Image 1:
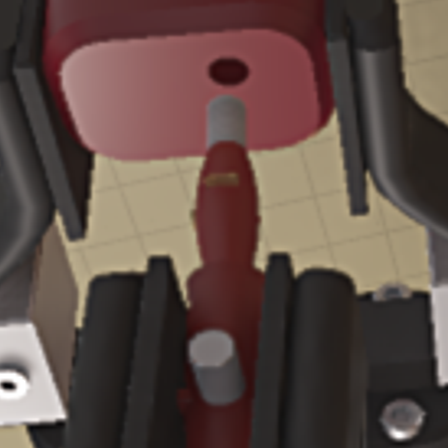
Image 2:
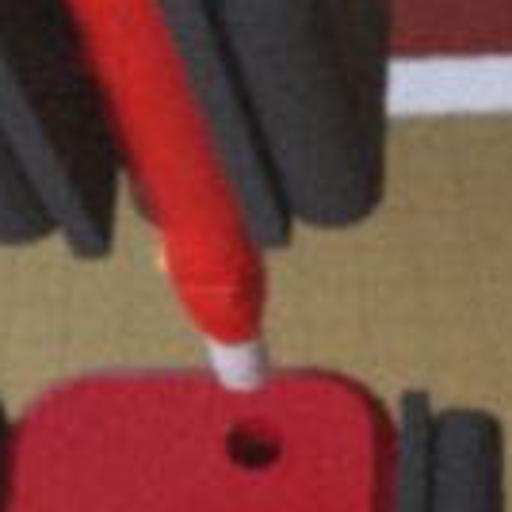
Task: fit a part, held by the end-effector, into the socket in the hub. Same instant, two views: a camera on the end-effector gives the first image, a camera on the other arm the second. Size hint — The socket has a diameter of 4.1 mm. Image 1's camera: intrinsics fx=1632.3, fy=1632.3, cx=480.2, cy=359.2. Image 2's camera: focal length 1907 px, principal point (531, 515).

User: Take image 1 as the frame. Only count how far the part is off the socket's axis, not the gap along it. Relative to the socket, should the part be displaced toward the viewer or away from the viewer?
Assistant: Away from the viewer
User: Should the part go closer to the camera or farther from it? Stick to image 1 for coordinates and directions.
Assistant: Farther
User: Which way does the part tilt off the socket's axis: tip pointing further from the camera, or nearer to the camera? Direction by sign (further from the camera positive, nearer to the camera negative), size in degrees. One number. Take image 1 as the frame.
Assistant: 0.0
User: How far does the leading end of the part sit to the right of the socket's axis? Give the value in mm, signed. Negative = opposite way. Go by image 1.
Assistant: -0.2
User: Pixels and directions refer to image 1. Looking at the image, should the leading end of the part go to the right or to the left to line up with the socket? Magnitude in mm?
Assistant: Right, 0.2 mm
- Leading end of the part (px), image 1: (226, 107)
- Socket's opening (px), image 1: (228, 71)
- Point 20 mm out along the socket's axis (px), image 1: (230, 231)
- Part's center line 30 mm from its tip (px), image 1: (228, 371)
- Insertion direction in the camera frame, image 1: [-0.09, -0.82, 0.56]
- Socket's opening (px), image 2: (255, 443)
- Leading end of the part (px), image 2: (245, 367)
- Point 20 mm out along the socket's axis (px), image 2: (209, 285)
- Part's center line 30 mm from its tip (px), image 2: (164, 77)
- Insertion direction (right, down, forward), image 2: [0.01, 0.43, 0.90]
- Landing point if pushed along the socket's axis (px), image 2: (258, 416)
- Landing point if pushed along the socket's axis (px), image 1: (226, 56)
